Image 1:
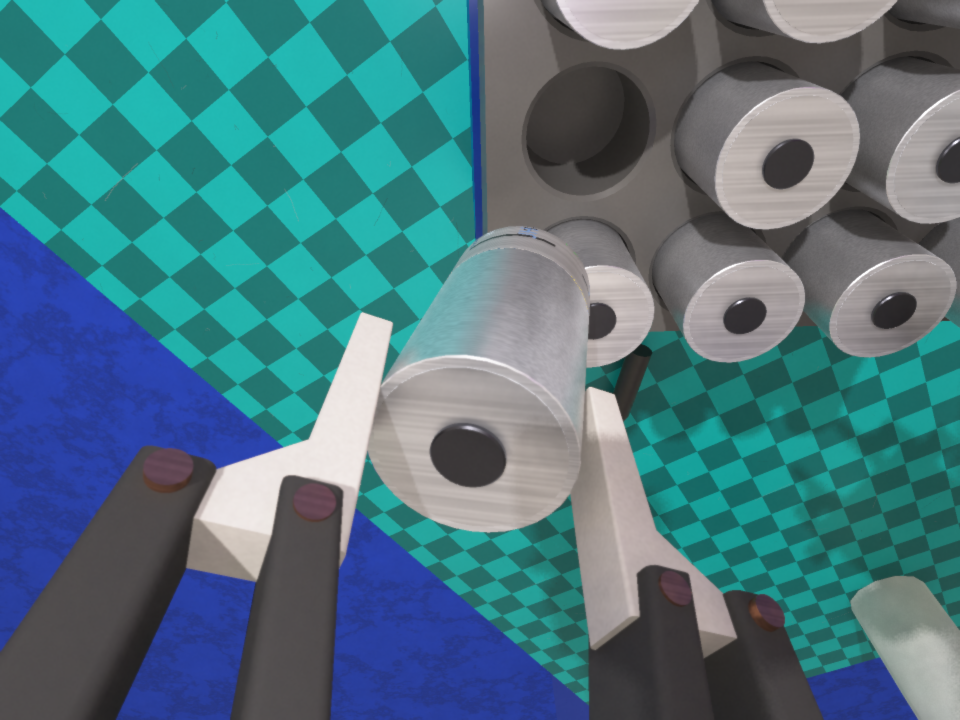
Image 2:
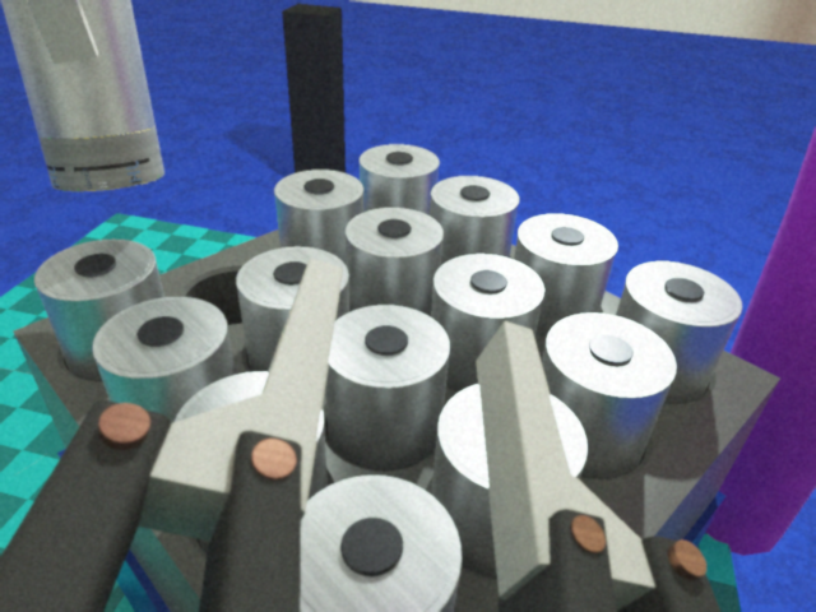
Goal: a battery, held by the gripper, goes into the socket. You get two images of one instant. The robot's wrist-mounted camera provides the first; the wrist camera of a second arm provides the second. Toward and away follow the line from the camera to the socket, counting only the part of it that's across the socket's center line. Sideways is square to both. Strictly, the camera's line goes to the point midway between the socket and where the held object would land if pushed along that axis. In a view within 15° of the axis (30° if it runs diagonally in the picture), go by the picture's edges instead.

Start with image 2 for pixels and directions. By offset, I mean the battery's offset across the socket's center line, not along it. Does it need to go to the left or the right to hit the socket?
right

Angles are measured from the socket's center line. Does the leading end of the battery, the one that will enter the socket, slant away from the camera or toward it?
toward

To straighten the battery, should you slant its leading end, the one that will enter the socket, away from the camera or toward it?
away

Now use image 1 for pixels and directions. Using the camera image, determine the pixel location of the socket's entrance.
(588, 136)

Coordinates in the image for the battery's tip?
(520, 293)

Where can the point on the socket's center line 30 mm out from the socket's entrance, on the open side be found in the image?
(611, 170)

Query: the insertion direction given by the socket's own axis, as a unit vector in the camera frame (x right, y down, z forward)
[-0.03, -0.59, 0.81]

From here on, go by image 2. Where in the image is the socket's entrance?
(232, 293)

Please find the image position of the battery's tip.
(110, 180)

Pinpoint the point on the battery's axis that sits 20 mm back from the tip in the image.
(95, 115)

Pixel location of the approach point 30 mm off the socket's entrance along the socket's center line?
(220, 220)

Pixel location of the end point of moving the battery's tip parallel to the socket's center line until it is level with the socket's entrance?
(141, 291)

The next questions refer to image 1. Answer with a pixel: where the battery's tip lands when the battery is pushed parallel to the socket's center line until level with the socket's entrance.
(507, 222)

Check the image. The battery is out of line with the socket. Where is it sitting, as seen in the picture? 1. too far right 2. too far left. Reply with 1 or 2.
2

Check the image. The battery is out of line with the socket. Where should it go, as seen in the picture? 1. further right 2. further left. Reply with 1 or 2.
1
